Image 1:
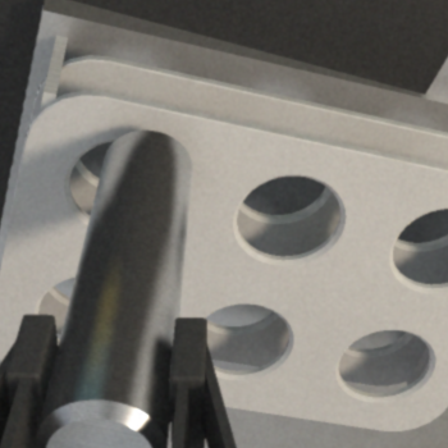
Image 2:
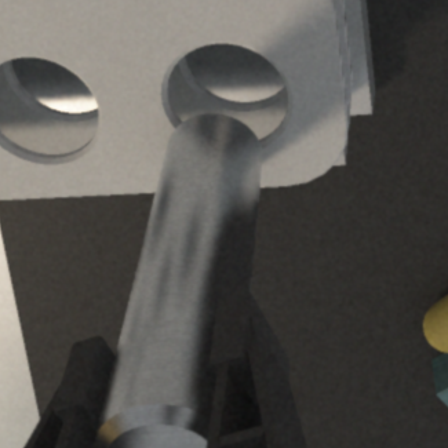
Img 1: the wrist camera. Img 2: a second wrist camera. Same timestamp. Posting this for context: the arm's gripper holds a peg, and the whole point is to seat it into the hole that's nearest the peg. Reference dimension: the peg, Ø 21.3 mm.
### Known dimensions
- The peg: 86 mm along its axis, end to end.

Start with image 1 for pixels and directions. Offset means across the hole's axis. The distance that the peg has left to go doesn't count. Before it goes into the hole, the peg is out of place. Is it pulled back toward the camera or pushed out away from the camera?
Pulled back
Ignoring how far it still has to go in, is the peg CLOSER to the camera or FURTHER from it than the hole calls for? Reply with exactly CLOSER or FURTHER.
CLOSER
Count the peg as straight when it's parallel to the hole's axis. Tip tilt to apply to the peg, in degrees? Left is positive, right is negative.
+4.5°
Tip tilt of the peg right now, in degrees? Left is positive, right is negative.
-4.5°
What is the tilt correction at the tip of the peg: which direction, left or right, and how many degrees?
Left, 4.5°
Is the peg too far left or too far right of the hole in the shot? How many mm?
Right, 5.8 mm
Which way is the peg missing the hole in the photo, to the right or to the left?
It's missing it to the right.
